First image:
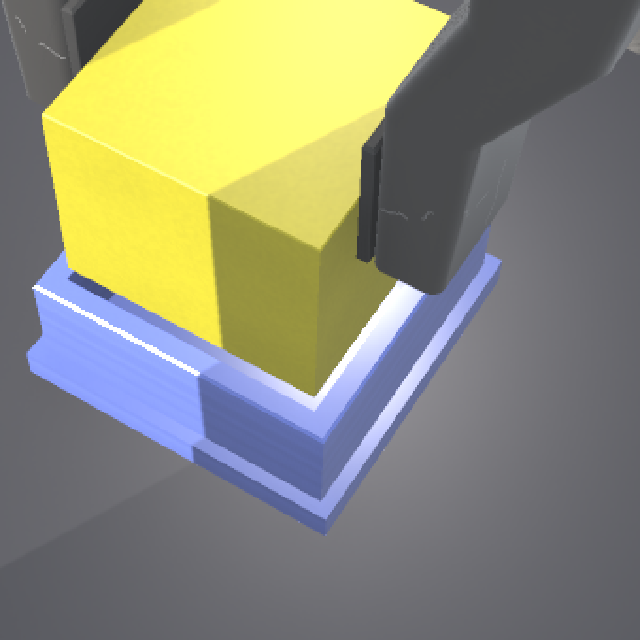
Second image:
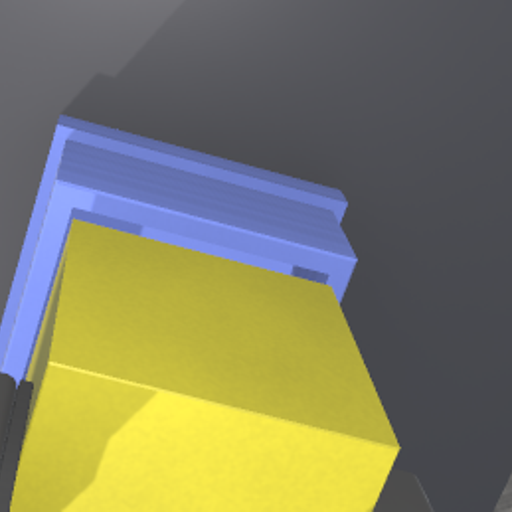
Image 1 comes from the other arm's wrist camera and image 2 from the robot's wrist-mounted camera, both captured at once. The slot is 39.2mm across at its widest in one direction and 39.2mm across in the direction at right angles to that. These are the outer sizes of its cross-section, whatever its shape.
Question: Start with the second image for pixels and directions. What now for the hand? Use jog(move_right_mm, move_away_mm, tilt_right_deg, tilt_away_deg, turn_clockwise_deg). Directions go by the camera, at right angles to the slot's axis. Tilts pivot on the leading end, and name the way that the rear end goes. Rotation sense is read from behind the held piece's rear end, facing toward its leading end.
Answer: jog(-0.1, 0.0, 0, 0, 0)
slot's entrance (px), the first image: [265, 240]
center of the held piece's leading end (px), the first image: [266, 230]
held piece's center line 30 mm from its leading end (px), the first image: [264, 82]
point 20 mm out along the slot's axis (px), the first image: [264, 147]
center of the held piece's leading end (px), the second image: [165, 364]
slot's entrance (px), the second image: [164, 354]
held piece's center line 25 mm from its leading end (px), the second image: [171, 500]
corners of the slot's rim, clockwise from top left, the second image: [72, 207], [329, 274], [247, 487], [7, 429]
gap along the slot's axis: 2.5 mm
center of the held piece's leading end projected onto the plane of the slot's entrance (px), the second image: [164, 354]
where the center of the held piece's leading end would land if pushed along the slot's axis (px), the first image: [266, 241]
